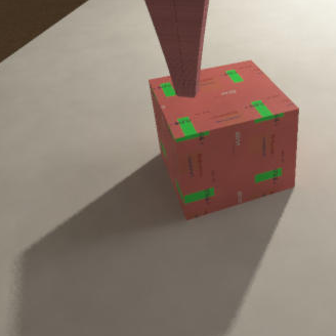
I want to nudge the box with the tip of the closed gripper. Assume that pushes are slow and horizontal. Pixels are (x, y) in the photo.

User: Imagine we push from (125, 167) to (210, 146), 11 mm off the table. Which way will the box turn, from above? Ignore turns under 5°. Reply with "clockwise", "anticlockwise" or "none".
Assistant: clockwise
